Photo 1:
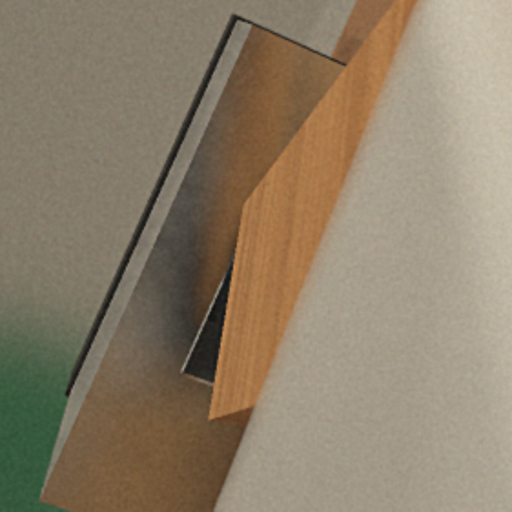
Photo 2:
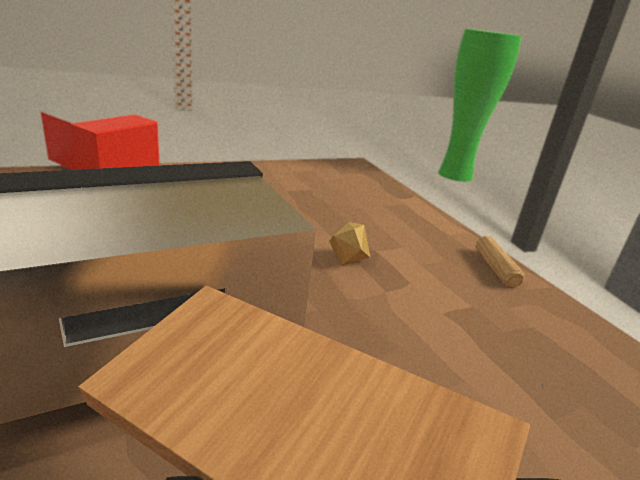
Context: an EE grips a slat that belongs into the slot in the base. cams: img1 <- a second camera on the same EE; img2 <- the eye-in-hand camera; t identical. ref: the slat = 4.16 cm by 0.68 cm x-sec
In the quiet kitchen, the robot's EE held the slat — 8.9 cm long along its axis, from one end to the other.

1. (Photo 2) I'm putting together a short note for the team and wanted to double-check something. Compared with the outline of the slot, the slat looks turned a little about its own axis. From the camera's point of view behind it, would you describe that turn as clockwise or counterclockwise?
Counterclockwise
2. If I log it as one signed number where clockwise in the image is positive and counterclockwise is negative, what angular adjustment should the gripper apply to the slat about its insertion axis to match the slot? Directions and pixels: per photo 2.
11°
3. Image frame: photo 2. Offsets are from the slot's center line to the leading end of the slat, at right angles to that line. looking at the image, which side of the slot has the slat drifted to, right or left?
left
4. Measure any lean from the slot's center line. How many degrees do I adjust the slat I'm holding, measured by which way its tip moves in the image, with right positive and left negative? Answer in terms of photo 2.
30°
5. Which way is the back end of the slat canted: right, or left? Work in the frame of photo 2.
It's canted right.
